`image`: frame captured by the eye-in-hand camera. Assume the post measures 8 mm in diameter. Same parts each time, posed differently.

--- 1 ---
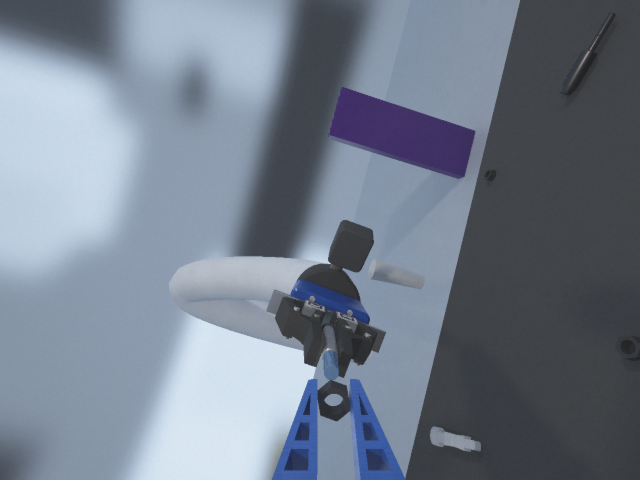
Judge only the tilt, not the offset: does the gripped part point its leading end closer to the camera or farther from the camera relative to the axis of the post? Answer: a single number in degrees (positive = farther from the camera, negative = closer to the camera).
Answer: 0
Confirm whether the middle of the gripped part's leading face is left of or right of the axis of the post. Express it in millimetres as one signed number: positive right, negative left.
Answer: 0.0
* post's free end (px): [331, 372]
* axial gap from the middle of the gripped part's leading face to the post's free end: 24.0 mm

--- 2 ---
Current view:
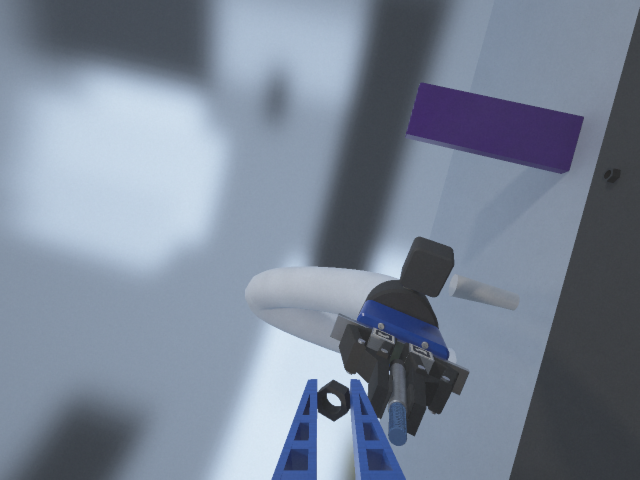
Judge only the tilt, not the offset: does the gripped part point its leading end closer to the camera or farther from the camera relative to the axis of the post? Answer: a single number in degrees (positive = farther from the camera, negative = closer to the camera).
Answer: -2
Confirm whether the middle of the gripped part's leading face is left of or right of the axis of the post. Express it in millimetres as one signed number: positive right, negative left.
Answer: -27.9
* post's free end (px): [397, 437]
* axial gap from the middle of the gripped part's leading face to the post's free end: 1.0 mm

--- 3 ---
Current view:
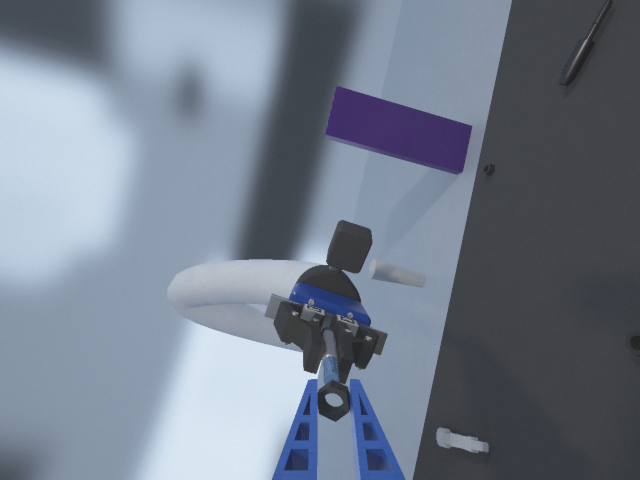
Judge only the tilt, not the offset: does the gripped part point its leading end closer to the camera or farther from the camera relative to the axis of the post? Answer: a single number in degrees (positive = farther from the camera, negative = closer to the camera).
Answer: 3
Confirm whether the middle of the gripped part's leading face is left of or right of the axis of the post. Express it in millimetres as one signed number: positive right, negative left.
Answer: 0.9
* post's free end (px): [331, 380]
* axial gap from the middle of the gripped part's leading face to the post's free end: 17.6 mm

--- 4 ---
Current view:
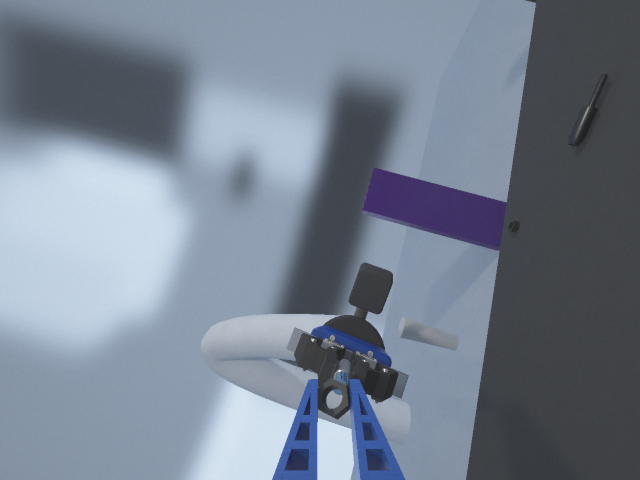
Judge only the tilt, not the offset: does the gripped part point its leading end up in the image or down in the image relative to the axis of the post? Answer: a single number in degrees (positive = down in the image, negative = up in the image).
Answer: 23
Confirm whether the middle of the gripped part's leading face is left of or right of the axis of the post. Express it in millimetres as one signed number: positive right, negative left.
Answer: 0.0
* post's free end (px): [339, 387]
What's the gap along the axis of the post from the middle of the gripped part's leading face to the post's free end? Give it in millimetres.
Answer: Can't tell exactly when looking along the axis: about 16 to 35 mm. A look from the side would settle it.

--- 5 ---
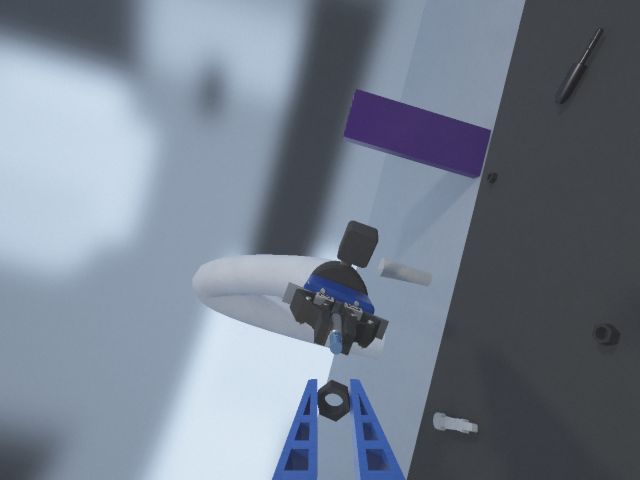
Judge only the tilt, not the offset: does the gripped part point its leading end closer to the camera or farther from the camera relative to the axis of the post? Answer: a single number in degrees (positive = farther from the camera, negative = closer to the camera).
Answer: 0
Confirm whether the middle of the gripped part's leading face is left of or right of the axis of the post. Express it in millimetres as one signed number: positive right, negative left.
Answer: -0.8
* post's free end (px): [336, 348]
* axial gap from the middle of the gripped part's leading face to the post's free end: 57.4 mm

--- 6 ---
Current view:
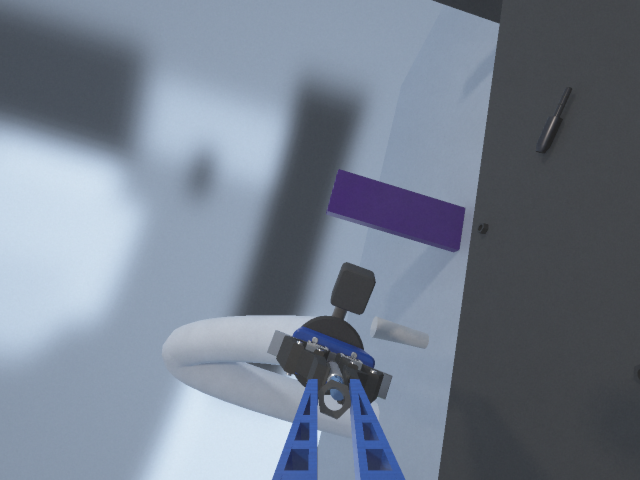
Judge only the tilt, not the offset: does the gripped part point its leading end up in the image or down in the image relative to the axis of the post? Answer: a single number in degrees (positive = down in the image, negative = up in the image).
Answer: 18
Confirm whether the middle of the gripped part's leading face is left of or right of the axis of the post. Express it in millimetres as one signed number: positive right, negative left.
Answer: -3.2
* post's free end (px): [338, 392]
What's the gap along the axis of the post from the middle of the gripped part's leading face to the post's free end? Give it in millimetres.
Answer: Can't tell exactly when looking along the axis: about 7 to 25 mm. A look from the side would settle it.

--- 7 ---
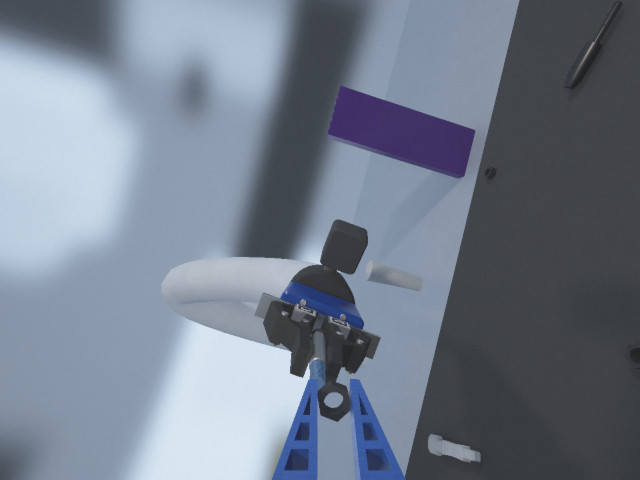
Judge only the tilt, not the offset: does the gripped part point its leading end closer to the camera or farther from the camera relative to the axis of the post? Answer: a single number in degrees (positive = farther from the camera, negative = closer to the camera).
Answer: 7
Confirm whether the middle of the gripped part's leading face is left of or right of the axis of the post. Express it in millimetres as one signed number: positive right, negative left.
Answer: 6.9
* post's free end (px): [317, 385]
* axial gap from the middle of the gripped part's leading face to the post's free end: 10.9 mm

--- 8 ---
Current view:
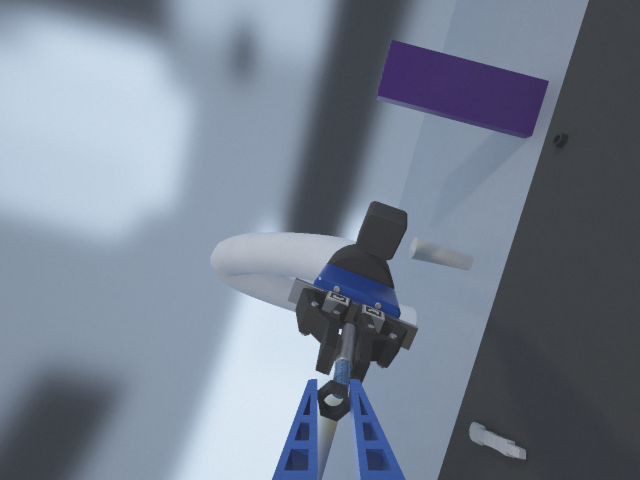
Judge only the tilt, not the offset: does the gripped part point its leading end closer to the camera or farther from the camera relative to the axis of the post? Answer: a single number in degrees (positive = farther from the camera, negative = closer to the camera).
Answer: 7
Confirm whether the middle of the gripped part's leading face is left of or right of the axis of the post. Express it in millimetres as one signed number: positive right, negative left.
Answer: -2.2
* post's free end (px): [339, 391]
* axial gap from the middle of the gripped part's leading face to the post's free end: 4.2 mm
